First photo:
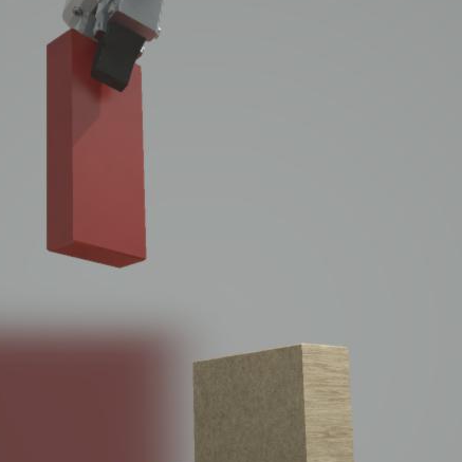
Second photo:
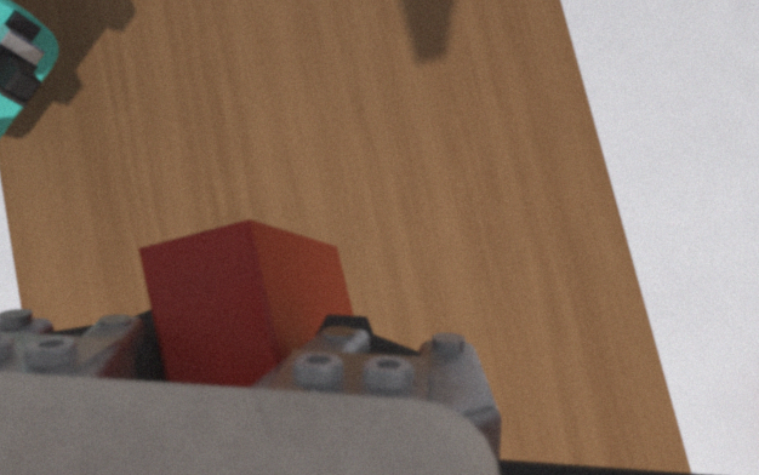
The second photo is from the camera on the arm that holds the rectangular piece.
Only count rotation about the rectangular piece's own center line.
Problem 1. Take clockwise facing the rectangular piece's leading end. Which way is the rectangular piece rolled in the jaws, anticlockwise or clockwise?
clockwise
